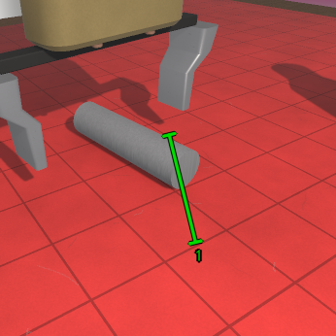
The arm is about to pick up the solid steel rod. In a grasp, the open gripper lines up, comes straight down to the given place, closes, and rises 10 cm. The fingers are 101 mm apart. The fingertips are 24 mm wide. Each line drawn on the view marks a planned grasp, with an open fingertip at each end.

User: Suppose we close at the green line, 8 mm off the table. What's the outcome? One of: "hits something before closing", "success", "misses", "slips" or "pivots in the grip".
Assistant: slips
